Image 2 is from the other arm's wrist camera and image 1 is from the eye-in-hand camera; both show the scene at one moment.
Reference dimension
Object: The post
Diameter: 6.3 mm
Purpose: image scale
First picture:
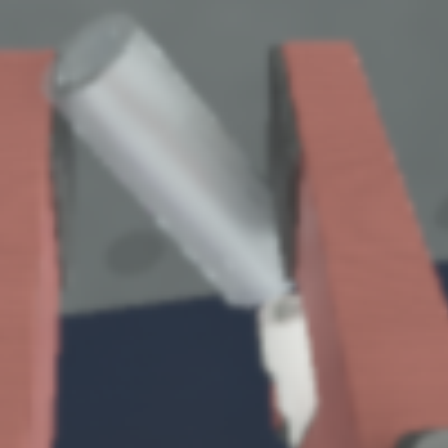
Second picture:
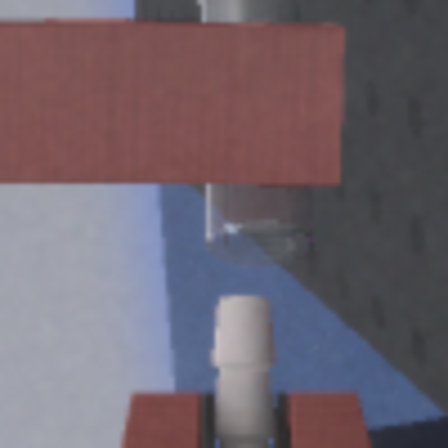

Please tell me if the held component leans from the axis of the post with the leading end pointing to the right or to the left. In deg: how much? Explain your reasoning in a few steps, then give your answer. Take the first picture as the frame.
Leading end at (269, 265)
30 mm back along its center line: (94, 64)
If it were straight, that would be at (195, 17)
The difference has a component of 110.8 px to the left
At about 11.15 px/mm, that's 110.8 / 11.15 = 9.9 mm
Its rear end leans asin(9.9 / 30) = 19° that way, so its leading end points to the right
Final answer: Right, 19°
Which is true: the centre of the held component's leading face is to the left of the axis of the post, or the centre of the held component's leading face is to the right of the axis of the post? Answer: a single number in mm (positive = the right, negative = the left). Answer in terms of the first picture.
-0.1
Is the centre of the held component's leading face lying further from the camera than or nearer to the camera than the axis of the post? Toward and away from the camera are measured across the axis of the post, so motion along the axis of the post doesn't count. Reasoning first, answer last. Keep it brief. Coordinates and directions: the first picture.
The first picture: leading end at (269, 265), post at (283, 310)
The second picture: leading end at (260, 246), post at (244, 297)
Let g be the gap along the axis, d the offset away from the first picture's camera, and s the offset to the right in the first picture
s ≈ -0.1 mm
In the first picture it looks 4.8 mm out along the axis: 0.74 g + 0.67 d = 4.8
In the second picture it looks 1.5 mm across the axis (right is positive): 0.99 d + 0.11 s = 1.5
Solving: g = 5.1 mm, d = 1.5 mm
Final answer: Further
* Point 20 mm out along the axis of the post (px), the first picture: (238, 158)
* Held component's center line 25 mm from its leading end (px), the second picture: (250, 31)
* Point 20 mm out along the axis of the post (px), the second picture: (244, 96)
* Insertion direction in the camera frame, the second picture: [0.00, 1.00, 0.08]
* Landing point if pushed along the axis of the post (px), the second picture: (260, 297)
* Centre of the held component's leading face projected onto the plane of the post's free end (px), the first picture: (279, 301)
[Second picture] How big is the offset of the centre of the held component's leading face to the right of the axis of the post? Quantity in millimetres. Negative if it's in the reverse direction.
1.5
